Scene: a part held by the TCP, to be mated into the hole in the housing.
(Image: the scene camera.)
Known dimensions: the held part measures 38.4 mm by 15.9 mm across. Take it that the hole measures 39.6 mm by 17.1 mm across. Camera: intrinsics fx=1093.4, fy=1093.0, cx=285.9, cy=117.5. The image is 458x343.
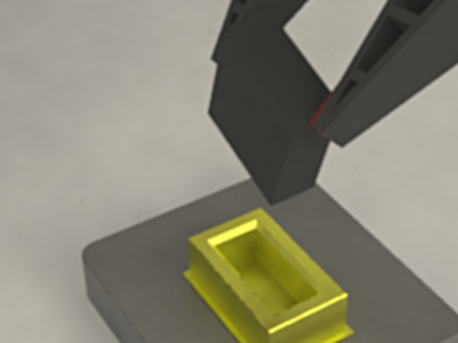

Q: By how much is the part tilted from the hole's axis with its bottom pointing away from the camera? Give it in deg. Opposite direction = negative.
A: +18
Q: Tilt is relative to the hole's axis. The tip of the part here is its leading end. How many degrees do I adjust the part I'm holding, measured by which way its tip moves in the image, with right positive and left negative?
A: 9°
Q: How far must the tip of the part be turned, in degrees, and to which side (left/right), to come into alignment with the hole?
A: 9 degrees, right
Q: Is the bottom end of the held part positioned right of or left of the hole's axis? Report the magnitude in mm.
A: Left, 1.2 mm
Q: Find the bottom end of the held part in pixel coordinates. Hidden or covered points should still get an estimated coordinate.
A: (259, 149)
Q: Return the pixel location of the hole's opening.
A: (265, 265)
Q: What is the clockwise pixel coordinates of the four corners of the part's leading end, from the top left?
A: (207, 113), (249, 96), (314, 187), (270, 207)
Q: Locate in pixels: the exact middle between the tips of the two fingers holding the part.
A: (272, 101)
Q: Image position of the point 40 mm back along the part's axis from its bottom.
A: (281, 69)
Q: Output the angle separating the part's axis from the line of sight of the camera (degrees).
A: 36°
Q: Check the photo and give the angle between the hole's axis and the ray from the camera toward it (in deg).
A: 47°
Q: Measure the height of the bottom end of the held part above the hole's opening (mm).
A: 49.9 mm
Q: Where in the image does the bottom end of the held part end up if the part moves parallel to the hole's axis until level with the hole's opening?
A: (261, 267)
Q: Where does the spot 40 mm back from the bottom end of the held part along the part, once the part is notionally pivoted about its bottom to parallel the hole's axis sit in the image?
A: (258, 40)
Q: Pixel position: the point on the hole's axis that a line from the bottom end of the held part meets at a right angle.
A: (263, 147)
